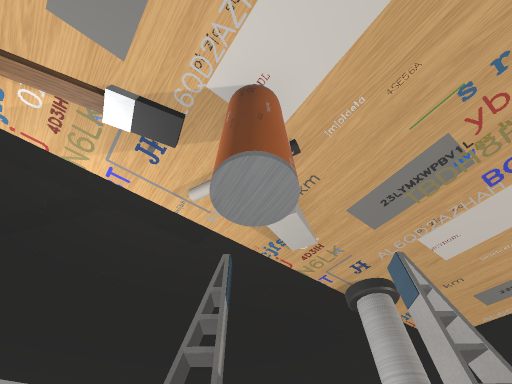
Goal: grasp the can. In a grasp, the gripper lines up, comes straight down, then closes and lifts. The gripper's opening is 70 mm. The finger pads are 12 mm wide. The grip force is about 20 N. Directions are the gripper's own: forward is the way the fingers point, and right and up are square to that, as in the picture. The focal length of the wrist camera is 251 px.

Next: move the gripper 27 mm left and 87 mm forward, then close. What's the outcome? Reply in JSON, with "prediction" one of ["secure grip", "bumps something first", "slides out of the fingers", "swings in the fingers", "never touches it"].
{"prediction": "secure grip"}

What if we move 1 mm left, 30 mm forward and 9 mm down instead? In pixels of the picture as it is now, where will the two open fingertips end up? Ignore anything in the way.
[235, 227] and [360, 225]

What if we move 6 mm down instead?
[232, 270] and [386, 268]

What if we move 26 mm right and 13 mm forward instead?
[287, 238] and [432, 236]

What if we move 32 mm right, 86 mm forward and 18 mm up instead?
[286, 136] and [392, 134]
